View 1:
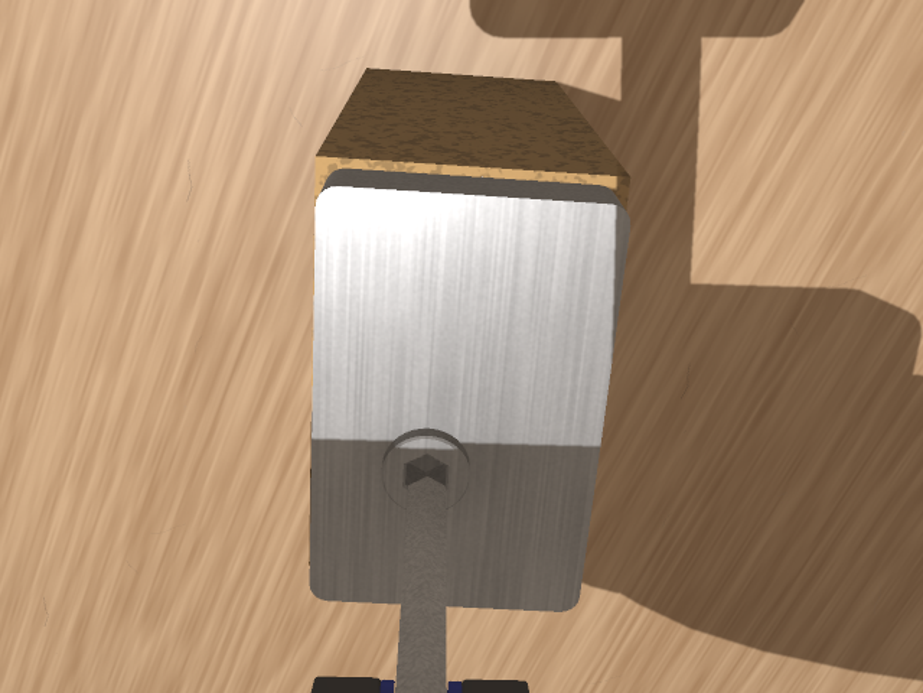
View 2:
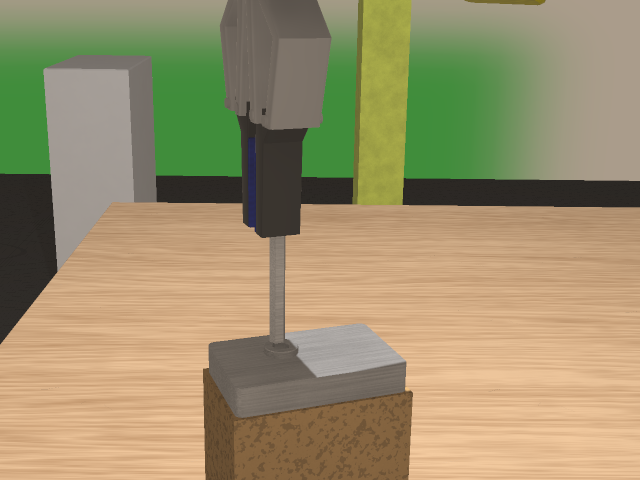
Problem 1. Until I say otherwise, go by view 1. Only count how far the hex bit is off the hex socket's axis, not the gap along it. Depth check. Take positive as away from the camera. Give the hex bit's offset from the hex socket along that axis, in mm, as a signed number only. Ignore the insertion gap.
+2.0
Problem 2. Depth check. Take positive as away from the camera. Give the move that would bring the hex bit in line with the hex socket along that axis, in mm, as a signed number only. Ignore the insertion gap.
-2.0
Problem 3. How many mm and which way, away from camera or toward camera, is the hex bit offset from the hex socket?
2.0 mm away from the camera.
